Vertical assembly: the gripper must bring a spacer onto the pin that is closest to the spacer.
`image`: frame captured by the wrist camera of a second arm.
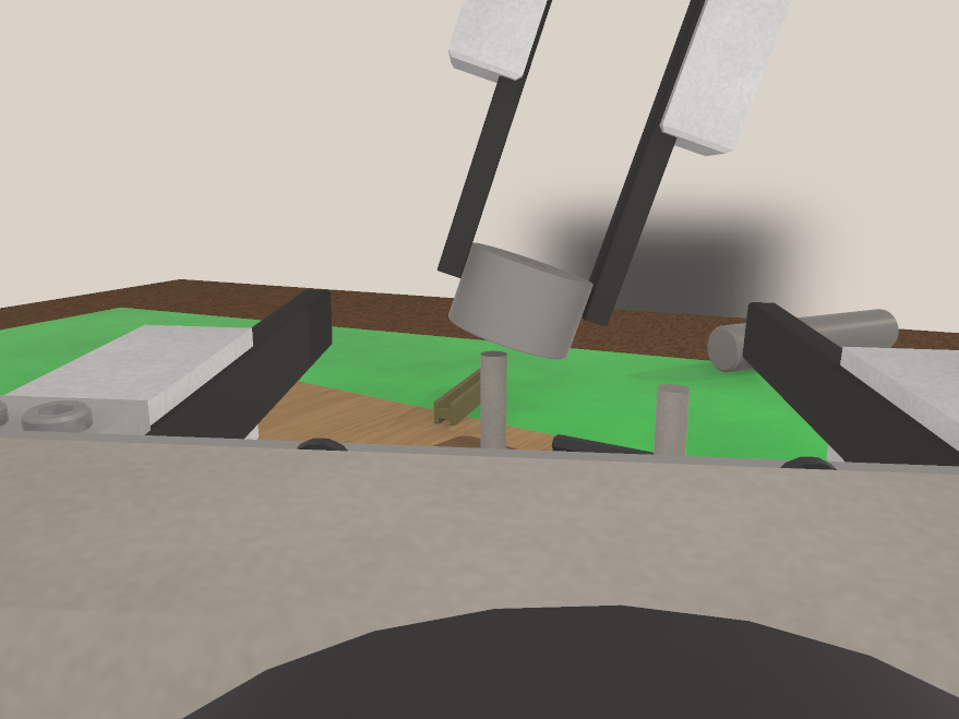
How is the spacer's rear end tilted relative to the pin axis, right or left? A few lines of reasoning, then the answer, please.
Leading end at [507, 336]
10 mm back along its center line: [522, 293]
If it were straight, that would be at [507, 291]
The difference has a component of 14.4 px right
At about 4.59 px/mm, that's 14.4 / 4.59 = 3.1 mm
Its rear end leans asin(3.1 / 10) = 18° that way, so its leading end points left
Final answer: right

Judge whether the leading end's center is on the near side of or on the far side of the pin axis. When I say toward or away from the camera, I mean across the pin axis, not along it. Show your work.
Leading end at [507, 336], pin at [493, 353]
Gap along the axis ≈ 5.2 mm
Pushed straight on, it lands at [507, 359]
Its miss has a component of 5.7 px to the near side
Scale that way ≈ 1.0 px/mm
Offset = 5.7 / 1.0 = 5.7 mm
Final answer: near side

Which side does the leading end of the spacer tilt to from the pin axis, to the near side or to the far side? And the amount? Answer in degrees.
2 deg to the near side
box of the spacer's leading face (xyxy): [448, 314, 566, 359]
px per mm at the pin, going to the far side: 1.0
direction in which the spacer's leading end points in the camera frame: [-0.32, 0.93, 0.20]
